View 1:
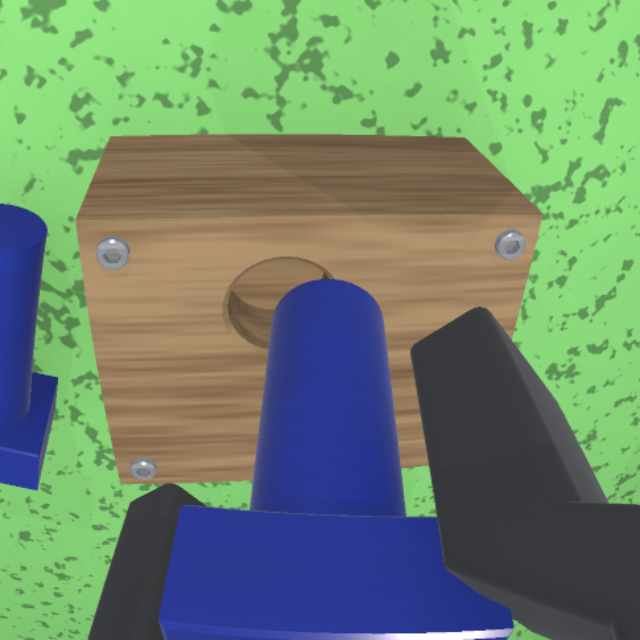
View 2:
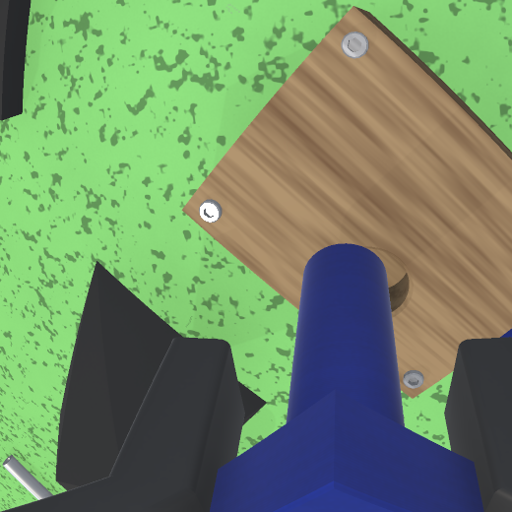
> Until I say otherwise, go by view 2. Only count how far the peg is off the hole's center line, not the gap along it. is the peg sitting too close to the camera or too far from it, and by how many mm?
too close to the camera, 3.7 mm
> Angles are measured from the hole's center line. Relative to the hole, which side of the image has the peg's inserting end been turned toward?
Left
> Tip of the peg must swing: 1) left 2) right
2
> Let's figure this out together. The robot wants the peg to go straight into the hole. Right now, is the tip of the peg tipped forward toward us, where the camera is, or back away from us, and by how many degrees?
Forward toward us, 4.8 degrees.
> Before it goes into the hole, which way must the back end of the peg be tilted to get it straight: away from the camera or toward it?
The back end must be tilted 4.8° toward the camera.
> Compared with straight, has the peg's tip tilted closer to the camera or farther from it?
Closer to the camera.
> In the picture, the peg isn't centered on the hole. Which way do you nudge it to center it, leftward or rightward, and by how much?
Rightward, 5.6 mm
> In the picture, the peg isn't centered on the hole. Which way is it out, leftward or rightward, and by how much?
Leftward, 5.6 mm
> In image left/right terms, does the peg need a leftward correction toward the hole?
No
